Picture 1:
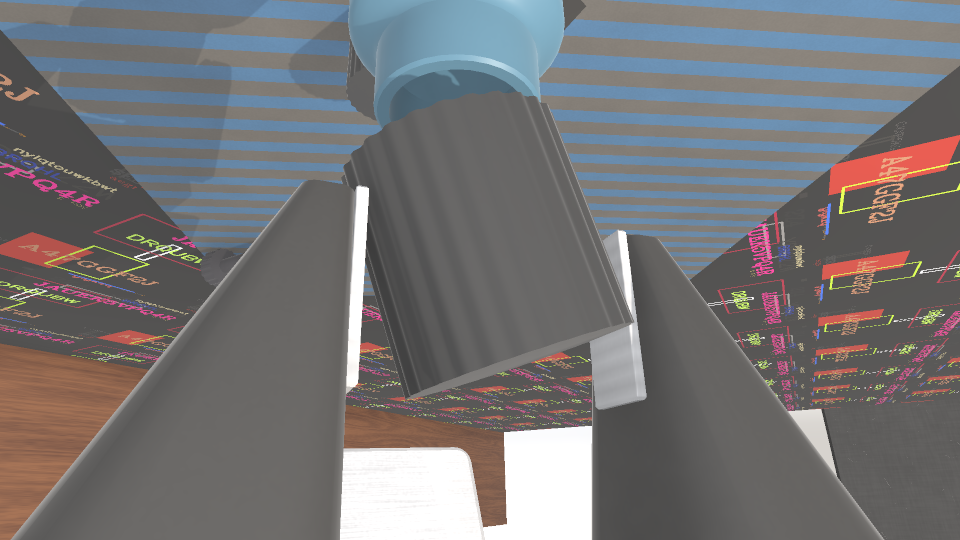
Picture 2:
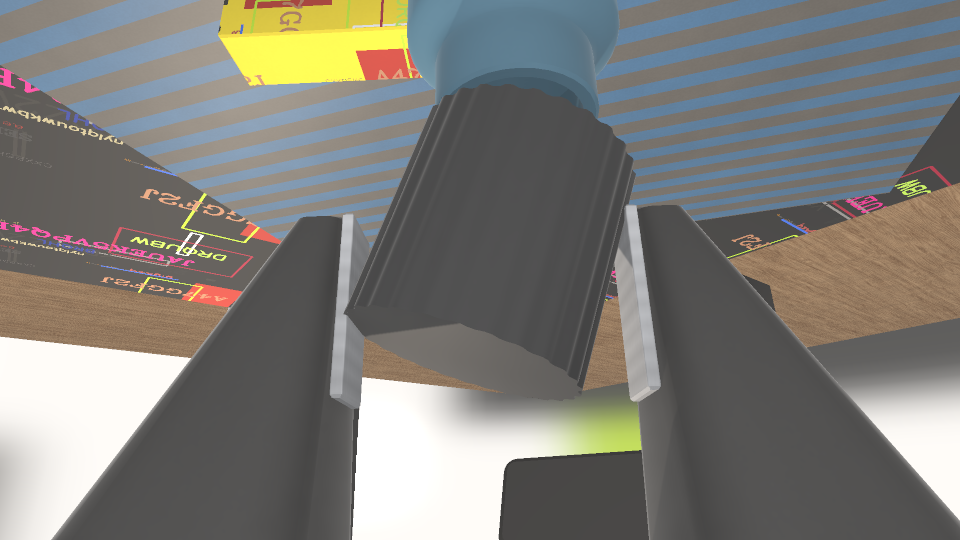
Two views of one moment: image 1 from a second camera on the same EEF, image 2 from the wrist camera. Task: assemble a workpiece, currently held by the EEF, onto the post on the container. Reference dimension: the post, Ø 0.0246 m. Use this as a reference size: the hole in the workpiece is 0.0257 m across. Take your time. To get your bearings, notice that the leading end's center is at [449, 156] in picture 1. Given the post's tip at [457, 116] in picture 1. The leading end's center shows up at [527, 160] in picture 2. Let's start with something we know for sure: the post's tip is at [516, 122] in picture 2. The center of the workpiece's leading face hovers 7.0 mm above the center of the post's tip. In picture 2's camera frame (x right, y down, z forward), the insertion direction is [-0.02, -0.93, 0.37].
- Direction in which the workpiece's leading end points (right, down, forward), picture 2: [0.30, -0.88, 0.36]
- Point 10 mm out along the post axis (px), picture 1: [458, 175]
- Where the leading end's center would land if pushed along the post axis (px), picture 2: [524, 120]
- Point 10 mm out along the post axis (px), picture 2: [519, 180]
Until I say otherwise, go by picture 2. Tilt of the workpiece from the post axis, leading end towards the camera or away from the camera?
Away
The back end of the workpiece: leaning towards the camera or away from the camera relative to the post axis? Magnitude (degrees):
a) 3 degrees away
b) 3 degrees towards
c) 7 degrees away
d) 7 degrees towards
b
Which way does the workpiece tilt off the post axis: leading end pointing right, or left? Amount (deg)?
Right, 19 degrees
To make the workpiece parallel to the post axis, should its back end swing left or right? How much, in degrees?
Right, 19 degrees
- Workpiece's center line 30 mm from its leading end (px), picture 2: [462, 353]
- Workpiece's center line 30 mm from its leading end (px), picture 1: [518, 357]
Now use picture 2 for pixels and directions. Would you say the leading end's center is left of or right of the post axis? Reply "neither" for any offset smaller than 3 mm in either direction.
neither
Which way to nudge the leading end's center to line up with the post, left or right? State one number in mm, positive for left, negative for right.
1.2
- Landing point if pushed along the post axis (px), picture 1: [449, 116]
